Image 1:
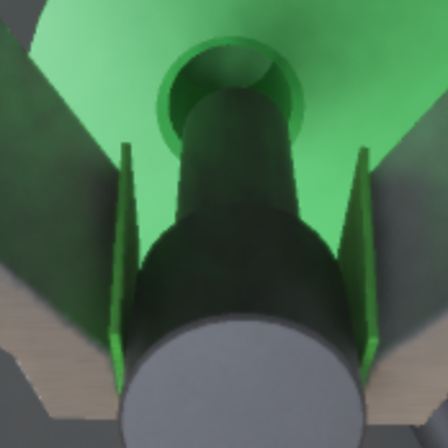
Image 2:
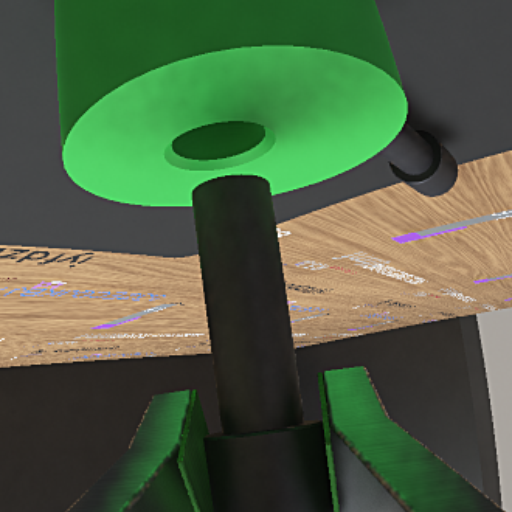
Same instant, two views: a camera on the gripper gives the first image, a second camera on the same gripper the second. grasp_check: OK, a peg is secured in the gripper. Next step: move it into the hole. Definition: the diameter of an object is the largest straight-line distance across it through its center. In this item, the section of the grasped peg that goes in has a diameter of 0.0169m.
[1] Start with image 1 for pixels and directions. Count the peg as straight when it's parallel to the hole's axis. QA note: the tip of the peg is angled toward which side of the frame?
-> Right
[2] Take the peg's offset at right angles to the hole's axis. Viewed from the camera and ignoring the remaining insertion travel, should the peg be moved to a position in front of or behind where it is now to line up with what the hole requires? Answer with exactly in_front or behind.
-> in_front
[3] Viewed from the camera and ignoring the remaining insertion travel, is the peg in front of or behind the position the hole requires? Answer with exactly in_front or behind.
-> behind
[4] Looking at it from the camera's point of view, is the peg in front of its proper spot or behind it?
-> behind
